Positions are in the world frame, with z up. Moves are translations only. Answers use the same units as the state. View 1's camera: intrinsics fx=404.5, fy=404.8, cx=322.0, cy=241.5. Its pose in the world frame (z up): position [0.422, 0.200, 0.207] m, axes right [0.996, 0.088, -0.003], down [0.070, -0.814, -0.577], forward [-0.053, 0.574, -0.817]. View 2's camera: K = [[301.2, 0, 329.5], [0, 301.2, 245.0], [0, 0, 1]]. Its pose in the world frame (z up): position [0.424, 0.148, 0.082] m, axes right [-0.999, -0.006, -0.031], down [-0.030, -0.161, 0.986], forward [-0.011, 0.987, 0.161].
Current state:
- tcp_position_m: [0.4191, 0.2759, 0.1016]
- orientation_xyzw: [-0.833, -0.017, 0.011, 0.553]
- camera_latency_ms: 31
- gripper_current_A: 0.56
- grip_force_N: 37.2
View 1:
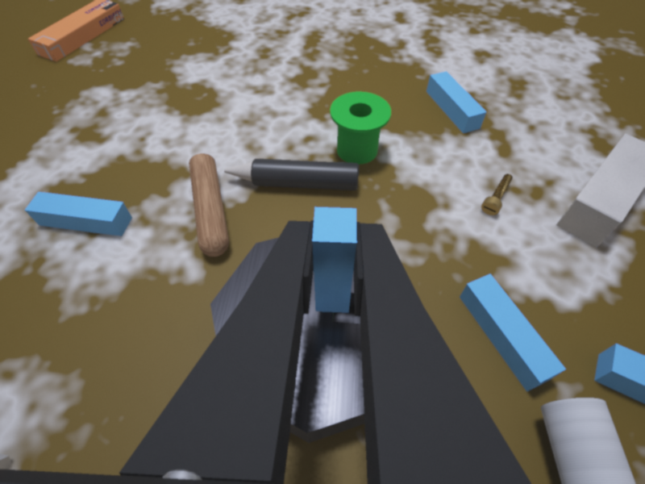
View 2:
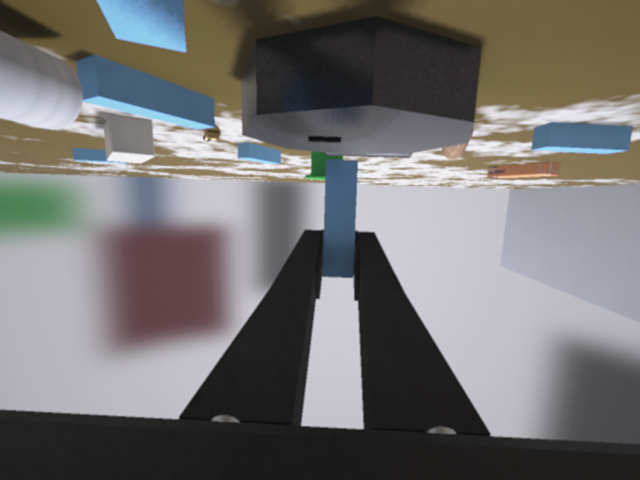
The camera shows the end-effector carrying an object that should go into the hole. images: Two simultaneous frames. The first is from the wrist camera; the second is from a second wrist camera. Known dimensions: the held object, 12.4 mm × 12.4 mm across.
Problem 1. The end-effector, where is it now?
[0.4191, 0.2759, 0.1016]
